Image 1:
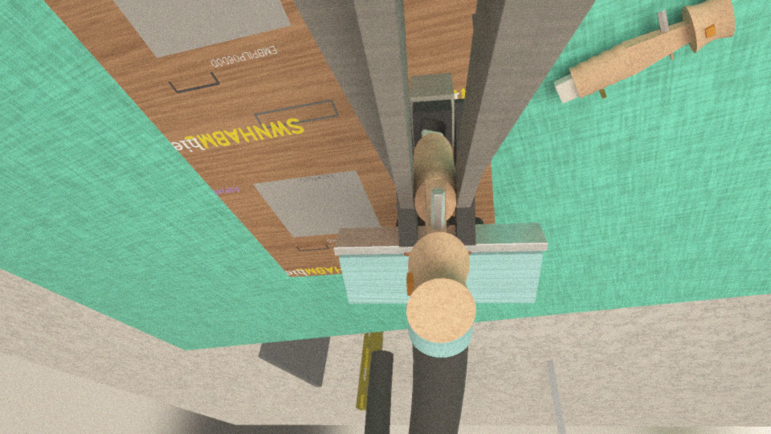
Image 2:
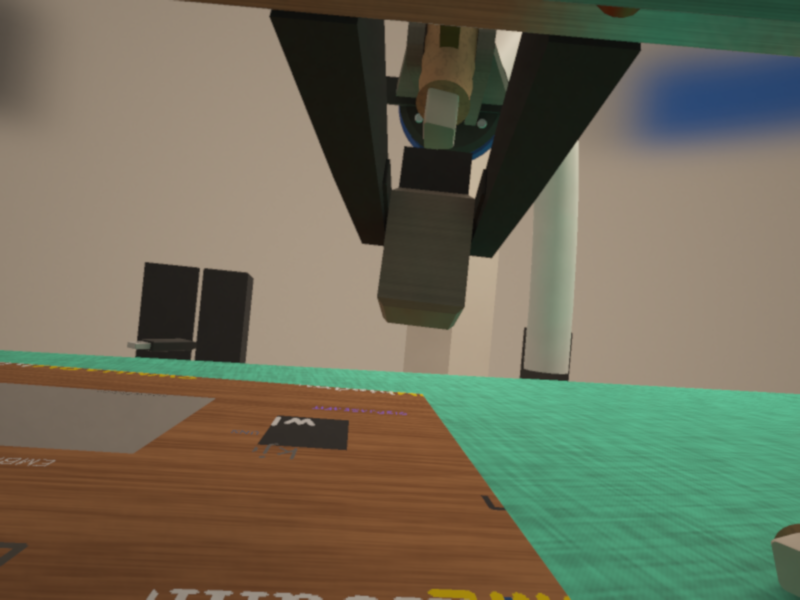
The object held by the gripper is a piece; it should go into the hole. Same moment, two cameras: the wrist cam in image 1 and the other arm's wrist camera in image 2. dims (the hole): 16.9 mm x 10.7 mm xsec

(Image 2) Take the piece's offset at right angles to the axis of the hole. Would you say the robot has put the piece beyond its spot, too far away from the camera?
Yes
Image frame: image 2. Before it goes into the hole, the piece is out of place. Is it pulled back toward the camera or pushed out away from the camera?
Pushed out
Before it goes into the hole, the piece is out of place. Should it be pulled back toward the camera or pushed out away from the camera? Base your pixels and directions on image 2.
Pulled back
